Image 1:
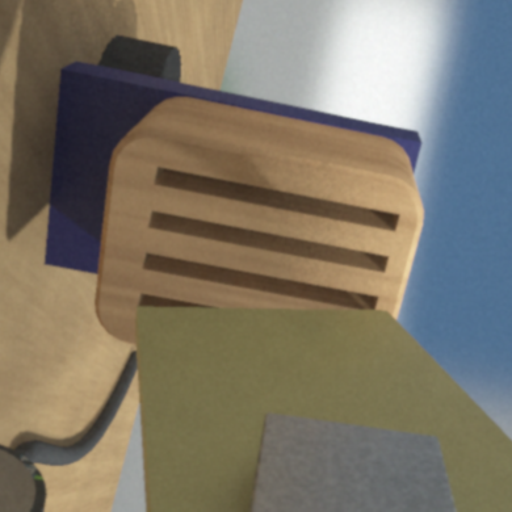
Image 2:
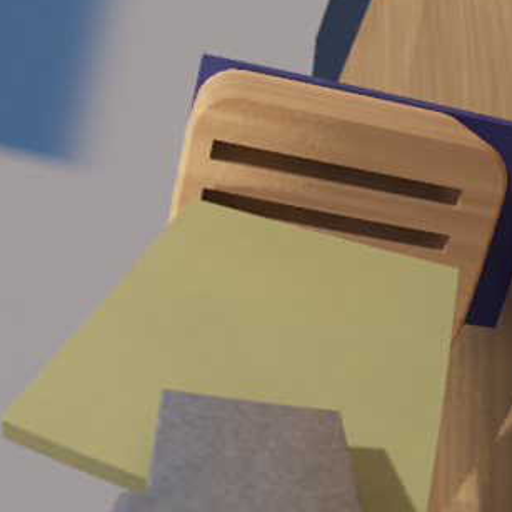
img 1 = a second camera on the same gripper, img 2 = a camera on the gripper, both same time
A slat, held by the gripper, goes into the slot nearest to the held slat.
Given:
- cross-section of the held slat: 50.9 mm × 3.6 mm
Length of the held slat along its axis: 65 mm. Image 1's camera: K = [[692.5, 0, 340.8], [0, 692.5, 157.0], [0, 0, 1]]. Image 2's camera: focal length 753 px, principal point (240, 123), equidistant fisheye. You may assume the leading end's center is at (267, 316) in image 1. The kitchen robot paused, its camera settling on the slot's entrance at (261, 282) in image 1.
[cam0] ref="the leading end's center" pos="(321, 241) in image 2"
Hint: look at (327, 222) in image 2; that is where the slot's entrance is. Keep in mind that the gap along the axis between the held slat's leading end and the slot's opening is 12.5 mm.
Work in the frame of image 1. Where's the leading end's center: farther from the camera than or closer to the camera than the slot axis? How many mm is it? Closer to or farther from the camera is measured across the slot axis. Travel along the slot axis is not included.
0.2 mm farther
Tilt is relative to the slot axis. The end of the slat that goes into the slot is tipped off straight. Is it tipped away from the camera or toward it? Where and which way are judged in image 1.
away
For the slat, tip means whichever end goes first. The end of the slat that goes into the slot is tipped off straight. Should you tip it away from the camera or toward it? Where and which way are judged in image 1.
toward
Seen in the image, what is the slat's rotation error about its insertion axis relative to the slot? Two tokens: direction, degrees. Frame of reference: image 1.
anticlockwise 3
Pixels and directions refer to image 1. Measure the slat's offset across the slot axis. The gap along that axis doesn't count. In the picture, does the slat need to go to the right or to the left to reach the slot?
It needs to go to the left.
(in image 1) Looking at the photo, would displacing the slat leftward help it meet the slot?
Yes
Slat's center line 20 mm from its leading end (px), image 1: (291, 361)
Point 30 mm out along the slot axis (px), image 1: (242, 366)
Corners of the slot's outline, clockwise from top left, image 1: (144, 252), (378, 296), (374, 312), (142, 269)
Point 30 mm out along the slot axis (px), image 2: (348, 284)
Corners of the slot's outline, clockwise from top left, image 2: (203, 187), (450, 235), (444, 253), (198, 206)
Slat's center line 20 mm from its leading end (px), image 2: (294, 299)
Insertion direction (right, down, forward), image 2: [0.00, -0.21, 0.98]
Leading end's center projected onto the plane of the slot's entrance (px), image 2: (314, 219)
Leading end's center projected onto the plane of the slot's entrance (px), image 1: (273, 285)
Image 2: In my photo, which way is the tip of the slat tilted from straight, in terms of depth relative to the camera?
Toward the camera
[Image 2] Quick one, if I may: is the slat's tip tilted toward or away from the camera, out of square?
Toward
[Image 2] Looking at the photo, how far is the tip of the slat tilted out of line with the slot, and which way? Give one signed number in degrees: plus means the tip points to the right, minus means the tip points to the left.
19°
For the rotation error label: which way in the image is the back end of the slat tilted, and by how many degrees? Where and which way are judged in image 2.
Left, 19°
